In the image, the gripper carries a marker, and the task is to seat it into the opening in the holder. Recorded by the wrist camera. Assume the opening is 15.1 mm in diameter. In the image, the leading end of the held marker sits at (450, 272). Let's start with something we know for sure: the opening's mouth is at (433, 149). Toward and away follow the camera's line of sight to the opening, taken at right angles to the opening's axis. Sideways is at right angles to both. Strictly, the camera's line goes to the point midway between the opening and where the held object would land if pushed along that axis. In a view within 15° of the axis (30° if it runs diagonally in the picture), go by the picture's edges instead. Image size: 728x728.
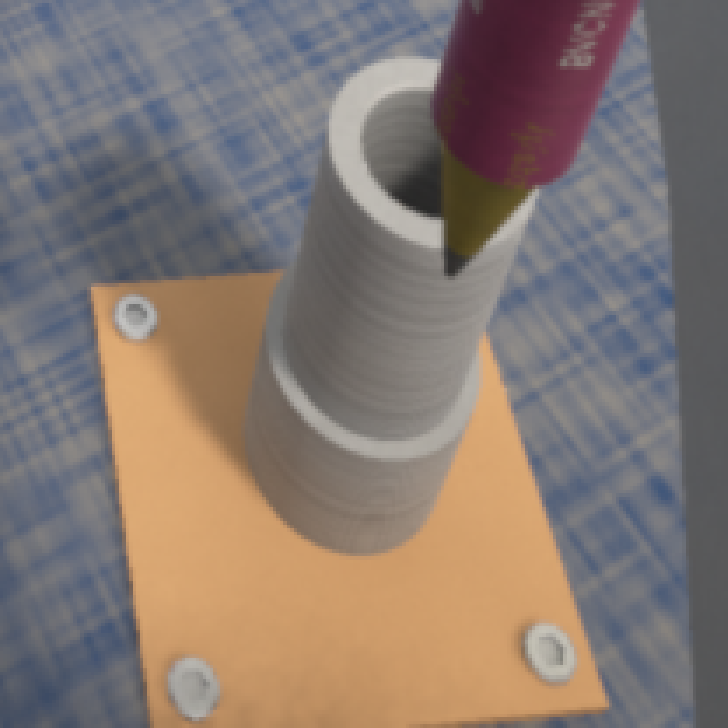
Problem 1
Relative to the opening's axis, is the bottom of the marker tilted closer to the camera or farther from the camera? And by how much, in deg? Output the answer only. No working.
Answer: 0°
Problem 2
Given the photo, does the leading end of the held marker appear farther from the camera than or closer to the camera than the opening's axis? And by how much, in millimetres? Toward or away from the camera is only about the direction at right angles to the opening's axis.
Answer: 21.2 mm closer
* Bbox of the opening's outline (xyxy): [362, 86, 505, 216]
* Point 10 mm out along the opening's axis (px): (449, 95)
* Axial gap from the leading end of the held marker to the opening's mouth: 15.3 mm
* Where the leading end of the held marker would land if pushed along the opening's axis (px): (422, 352)
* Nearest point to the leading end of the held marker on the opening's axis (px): (458, 66)
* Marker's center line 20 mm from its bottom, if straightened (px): (492, 151)
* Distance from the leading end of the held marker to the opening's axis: 21.8 mm
